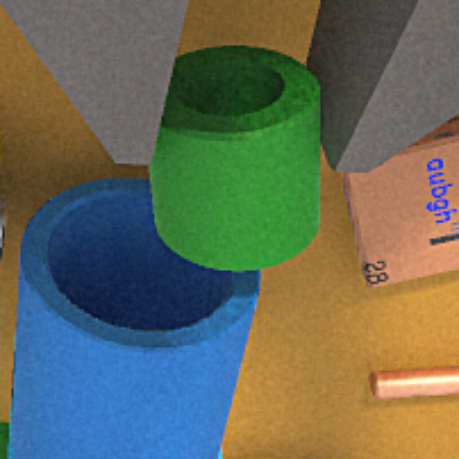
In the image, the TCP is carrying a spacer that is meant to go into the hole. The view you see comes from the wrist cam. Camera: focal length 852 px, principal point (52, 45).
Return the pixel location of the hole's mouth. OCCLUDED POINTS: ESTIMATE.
(140, 253)
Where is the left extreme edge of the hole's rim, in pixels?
(50, 232)
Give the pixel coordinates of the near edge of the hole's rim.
(123, 323)
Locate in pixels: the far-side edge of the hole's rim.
(154, 194)
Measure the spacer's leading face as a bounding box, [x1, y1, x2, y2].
[154, 164, 319, 271]
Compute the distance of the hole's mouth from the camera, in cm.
11.3 cm
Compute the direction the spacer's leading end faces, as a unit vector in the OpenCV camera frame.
[0.14, 0.87, 0.47]
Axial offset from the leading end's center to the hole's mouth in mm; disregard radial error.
9.4 mm
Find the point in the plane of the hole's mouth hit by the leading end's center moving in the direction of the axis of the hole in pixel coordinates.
(223, 270)
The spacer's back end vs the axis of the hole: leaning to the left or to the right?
left
